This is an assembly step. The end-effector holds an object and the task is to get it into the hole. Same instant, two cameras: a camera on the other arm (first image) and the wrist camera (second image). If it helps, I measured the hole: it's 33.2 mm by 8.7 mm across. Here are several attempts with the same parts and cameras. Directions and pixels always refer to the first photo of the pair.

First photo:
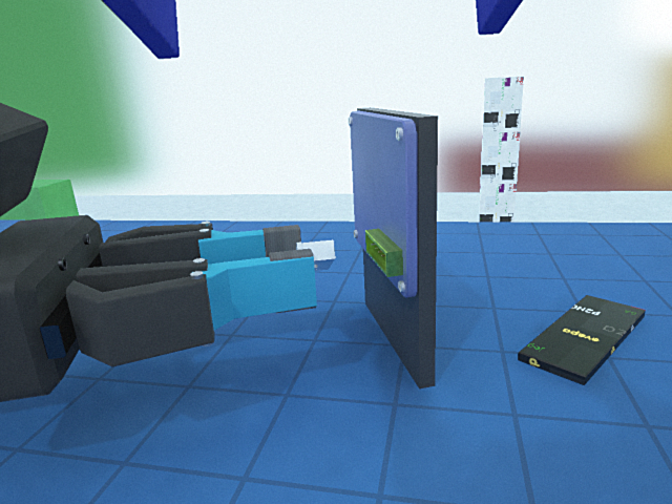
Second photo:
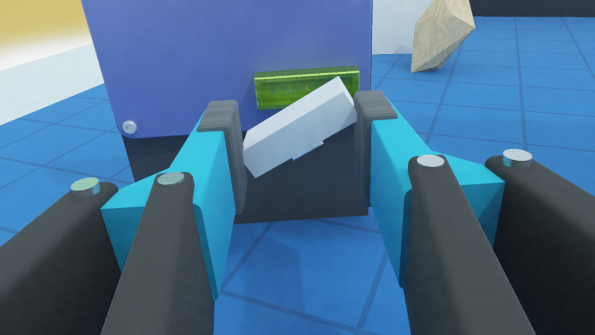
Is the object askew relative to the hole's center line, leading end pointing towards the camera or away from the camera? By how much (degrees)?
towards, 3°
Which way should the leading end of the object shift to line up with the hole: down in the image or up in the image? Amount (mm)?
down, 1.0 mm
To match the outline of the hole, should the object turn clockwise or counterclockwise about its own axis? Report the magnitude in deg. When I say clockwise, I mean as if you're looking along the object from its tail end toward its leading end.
clockwise, 29°
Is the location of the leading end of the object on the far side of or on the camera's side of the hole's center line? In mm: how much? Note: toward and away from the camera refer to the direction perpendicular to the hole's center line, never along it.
far side, 3.6 mm
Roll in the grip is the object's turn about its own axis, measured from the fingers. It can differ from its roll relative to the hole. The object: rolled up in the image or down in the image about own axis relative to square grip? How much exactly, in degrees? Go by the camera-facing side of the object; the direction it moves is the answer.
up, 29°
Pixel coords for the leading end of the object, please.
(331, 255)
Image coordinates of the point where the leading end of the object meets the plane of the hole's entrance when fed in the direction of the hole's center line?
(373, 250)

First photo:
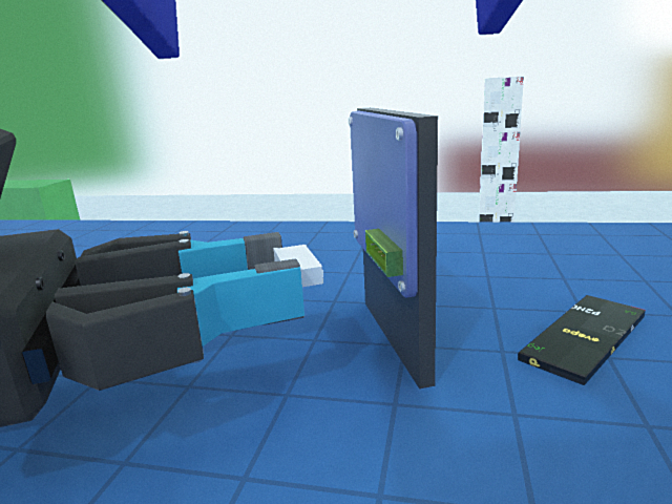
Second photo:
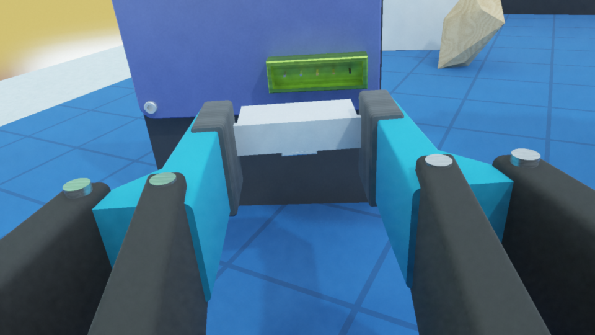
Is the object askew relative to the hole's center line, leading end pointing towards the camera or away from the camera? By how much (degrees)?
away, 5°
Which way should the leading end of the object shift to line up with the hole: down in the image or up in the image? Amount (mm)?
up, 1.3 mm
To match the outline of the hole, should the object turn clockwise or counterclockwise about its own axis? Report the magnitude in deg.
0°
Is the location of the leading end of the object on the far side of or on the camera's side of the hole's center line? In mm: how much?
far side, 6.7 mm
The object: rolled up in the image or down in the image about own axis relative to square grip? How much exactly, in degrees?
0°
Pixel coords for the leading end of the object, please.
(314, 262)
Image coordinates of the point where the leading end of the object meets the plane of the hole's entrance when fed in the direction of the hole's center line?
(372, 255)

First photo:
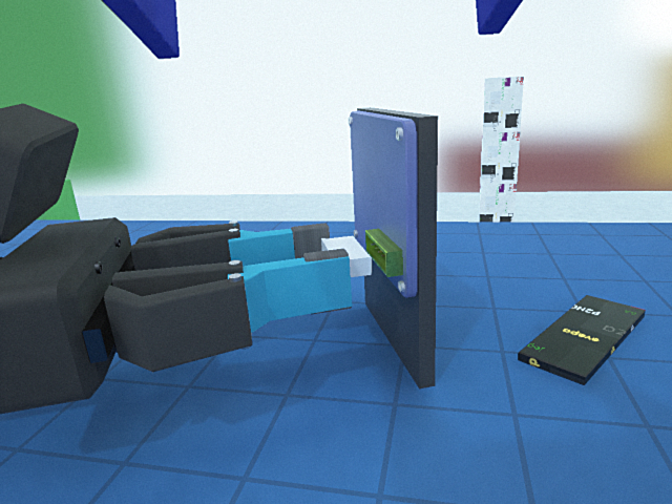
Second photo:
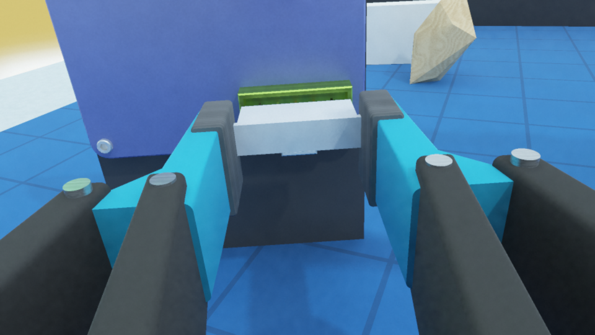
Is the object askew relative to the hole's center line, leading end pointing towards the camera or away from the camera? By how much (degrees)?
0°
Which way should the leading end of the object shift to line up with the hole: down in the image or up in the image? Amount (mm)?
up, 0.1 mm
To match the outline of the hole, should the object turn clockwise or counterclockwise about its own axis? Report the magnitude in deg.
0°
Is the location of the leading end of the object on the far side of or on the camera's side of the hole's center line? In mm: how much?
0.0 mm
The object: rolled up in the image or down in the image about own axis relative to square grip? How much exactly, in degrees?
0°
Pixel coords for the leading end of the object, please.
(361, 254)
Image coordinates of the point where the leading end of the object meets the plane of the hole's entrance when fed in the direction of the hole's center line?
(375, 252)

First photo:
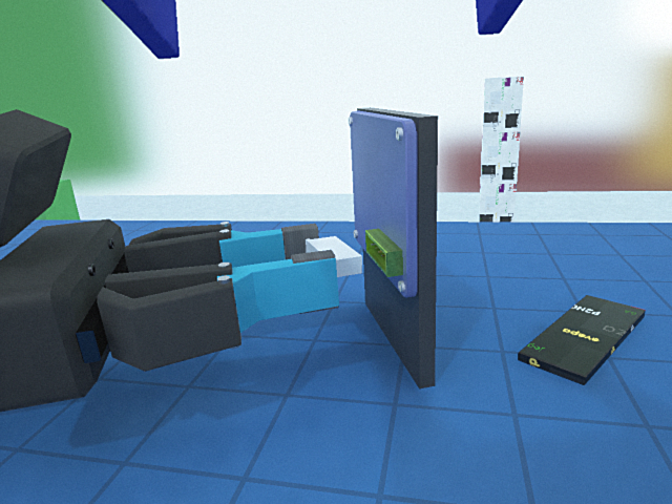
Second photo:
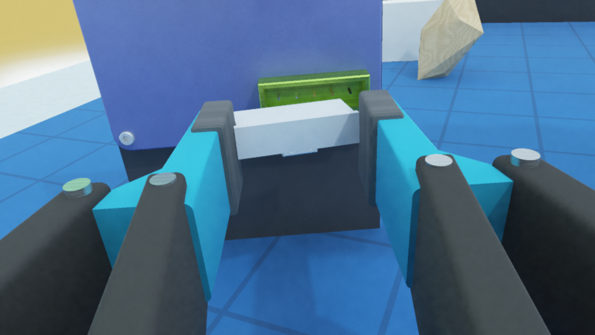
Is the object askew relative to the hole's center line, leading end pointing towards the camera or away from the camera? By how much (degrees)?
away, 10°
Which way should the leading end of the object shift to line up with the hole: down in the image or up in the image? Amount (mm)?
down, 1.0 mm
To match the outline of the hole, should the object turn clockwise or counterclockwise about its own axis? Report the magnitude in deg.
counterclockwise, 1°
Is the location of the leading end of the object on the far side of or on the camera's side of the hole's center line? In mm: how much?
far side, 9.2 mm
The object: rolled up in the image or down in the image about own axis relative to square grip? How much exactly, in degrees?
0°
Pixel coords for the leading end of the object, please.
(348, 253)
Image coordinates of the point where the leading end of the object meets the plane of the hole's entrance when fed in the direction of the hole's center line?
(370, 250)

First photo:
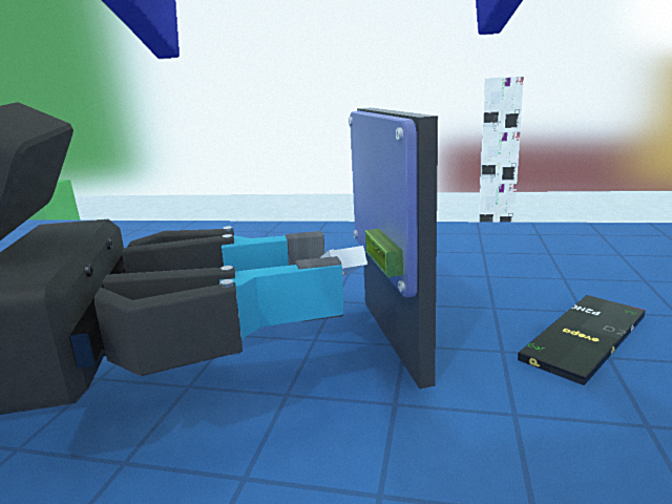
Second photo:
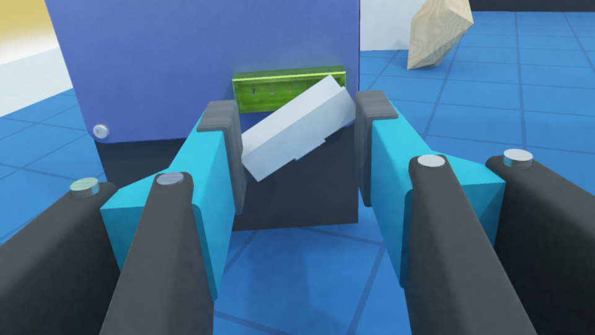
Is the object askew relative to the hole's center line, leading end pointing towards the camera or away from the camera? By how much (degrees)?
away, 7°
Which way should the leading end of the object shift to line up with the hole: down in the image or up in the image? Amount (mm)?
up, 3.2 mm
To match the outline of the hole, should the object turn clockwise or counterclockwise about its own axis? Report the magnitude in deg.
clockwise, 29°
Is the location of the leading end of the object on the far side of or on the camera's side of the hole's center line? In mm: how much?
far side, 1.1 mm
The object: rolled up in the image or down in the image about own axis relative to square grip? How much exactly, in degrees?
up, 29°
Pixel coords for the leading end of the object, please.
(354, 261)
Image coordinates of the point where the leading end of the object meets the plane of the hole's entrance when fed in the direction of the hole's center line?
(375, 258)
